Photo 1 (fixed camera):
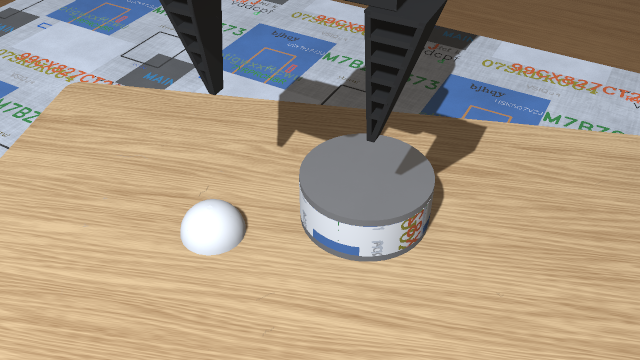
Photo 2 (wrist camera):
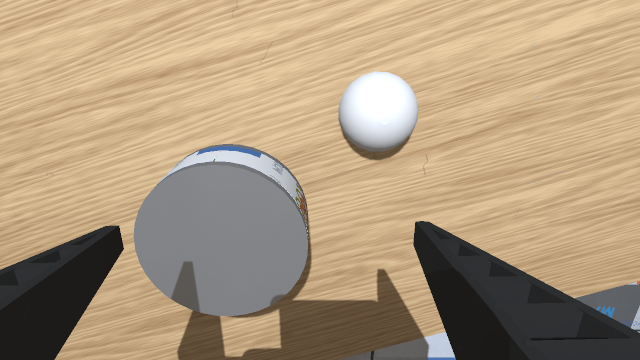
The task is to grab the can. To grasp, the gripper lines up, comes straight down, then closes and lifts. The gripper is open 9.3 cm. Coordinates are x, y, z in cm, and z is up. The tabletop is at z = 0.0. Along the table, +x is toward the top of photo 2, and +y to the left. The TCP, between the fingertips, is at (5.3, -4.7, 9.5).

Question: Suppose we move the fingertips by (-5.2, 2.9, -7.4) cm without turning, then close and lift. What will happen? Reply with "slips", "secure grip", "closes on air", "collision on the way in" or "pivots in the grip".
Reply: secure grip

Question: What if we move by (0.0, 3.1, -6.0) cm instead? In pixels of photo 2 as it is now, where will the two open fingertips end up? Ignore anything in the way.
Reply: (108, 173) and (313, 171)

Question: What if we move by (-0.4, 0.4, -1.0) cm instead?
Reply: (125, 233) and (395, 229)
